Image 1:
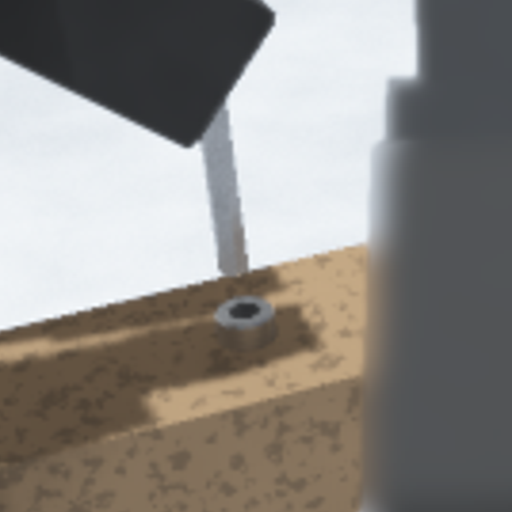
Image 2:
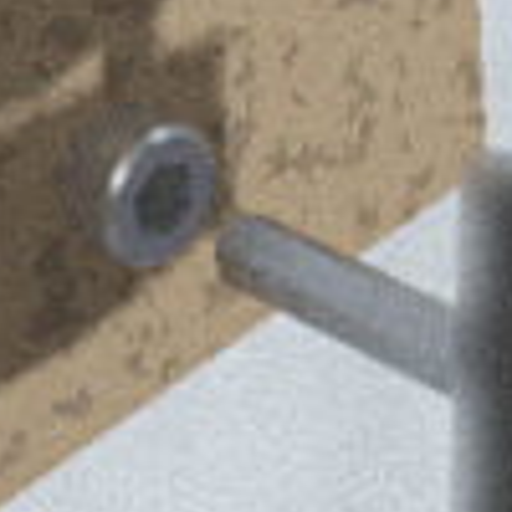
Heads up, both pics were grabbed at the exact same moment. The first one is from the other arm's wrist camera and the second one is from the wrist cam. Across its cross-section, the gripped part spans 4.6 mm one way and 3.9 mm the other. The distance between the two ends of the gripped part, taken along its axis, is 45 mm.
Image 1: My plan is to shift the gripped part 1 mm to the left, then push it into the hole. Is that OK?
No. That move goes the wrong way. Shift the gripped part 1 mm to the right. Then push it straight in.
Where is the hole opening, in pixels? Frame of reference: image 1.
[244, 310]
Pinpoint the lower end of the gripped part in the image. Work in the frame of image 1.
[234, 270]
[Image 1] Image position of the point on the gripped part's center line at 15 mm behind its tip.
[221, 177]
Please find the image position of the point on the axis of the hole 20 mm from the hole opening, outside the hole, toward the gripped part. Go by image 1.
[229, 187]
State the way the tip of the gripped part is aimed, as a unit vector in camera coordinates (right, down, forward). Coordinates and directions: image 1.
[0.05, 0.86, 0.51]
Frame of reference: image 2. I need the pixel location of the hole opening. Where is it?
[164, 199]
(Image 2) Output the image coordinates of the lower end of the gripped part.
[238, 245]
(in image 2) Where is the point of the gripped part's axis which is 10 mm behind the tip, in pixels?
[369, 310]
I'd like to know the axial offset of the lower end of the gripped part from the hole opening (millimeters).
7
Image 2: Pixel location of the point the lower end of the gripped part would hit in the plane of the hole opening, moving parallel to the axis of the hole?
[154, 205]
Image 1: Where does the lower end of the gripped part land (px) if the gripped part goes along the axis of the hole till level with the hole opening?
[239, 311]
